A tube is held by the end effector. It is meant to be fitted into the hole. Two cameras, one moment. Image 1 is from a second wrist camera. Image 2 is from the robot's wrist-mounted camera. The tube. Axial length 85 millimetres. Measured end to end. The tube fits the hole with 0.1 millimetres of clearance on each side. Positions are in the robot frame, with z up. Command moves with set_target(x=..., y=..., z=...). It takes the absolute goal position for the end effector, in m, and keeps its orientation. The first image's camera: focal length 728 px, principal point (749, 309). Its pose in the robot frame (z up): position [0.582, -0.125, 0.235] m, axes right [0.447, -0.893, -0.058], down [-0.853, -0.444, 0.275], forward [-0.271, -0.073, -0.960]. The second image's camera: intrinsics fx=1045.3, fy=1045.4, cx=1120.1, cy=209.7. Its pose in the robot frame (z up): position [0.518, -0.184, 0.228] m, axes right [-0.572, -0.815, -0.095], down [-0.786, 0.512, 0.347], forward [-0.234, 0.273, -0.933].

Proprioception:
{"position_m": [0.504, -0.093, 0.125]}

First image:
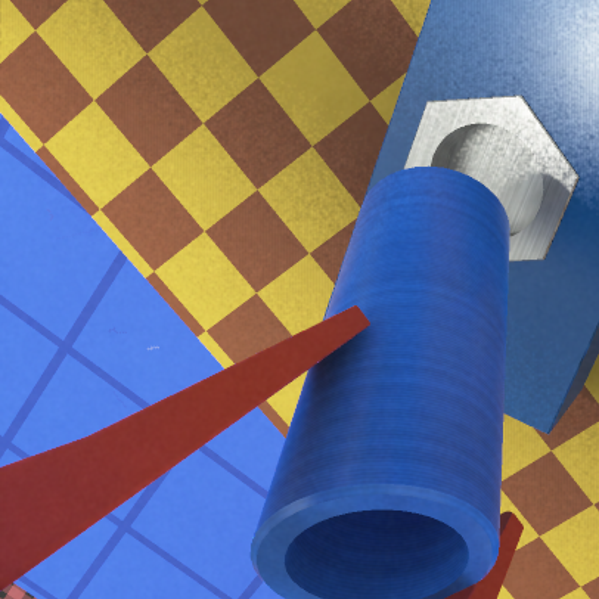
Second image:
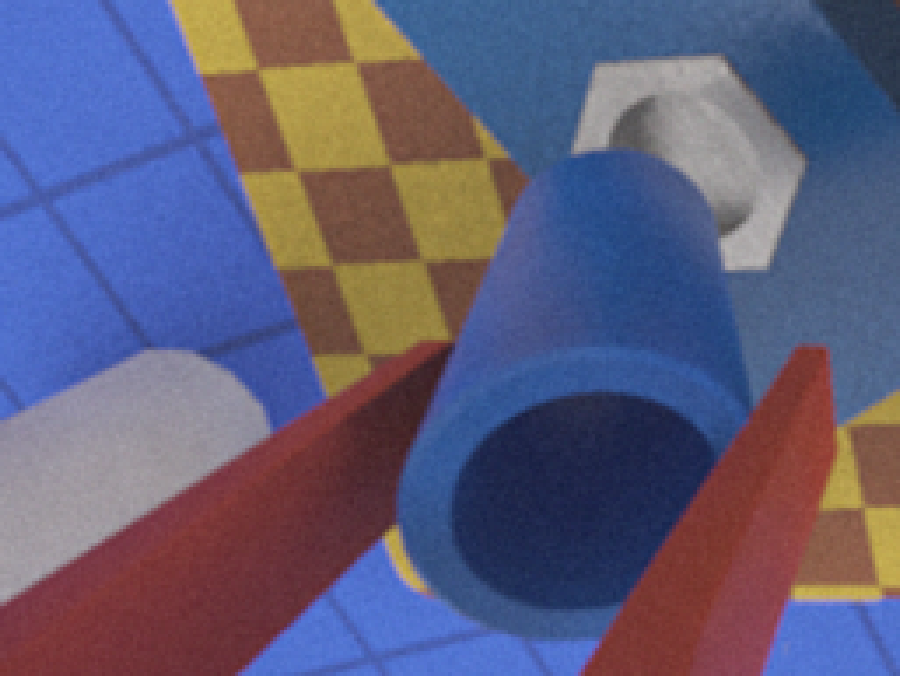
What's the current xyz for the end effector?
[0.504, -0.093, 0.125]
